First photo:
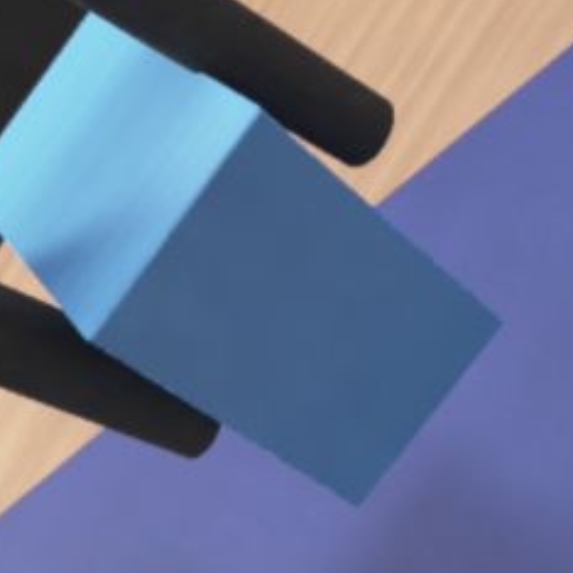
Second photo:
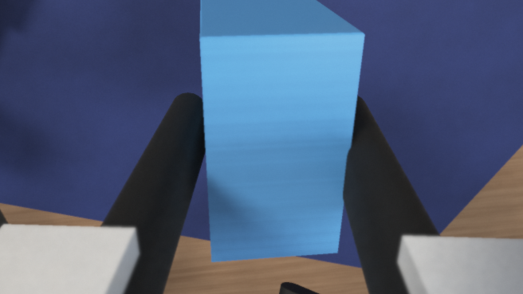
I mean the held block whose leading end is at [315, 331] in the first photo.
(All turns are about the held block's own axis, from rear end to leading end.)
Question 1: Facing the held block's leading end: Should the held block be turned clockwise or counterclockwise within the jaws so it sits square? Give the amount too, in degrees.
counterclockwise, 9°

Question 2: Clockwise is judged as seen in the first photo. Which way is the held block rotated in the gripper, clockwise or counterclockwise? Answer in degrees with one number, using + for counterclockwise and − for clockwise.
-9

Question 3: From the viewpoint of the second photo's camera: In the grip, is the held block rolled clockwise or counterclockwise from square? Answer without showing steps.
counterclockwise
